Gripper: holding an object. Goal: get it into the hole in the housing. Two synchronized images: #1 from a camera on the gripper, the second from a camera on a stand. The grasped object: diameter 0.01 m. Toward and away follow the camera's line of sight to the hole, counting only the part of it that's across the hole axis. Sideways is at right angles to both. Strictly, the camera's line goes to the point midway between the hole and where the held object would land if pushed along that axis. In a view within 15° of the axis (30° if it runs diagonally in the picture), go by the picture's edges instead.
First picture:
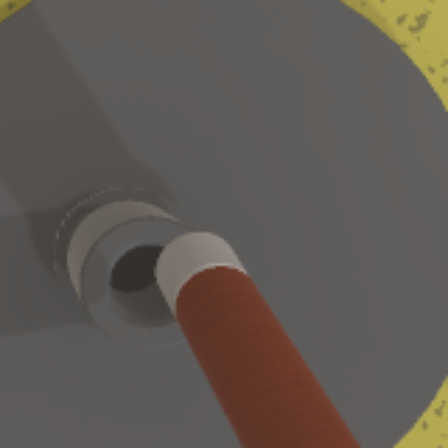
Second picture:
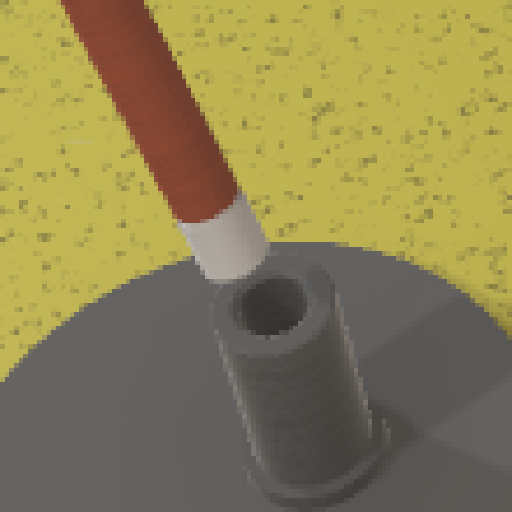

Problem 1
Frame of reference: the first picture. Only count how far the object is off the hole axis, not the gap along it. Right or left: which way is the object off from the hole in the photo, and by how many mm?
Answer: Right, 4 mm
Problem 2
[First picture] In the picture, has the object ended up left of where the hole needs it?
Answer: No
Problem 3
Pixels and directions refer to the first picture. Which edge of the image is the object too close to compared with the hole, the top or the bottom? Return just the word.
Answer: top
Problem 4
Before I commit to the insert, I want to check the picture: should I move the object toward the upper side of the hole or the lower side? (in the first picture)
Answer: Move it toward the lower side in the picture.
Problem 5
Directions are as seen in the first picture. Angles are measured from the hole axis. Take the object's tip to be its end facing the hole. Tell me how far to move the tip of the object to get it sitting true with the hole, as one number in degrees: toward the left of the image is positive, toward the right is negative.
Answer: -5.3°
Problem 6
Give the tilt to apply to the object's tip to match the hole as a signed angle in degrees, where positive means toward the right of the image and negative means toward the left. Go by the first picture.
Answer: +5.3°
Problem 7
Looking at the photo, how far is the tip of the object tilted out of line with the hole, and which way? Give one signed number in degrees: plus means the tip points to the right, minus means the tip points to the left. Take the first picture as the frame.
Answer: -5.3°
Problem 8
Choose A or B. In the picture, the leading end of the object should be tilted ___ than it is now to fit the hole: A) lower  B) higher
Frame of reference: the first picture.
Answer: A
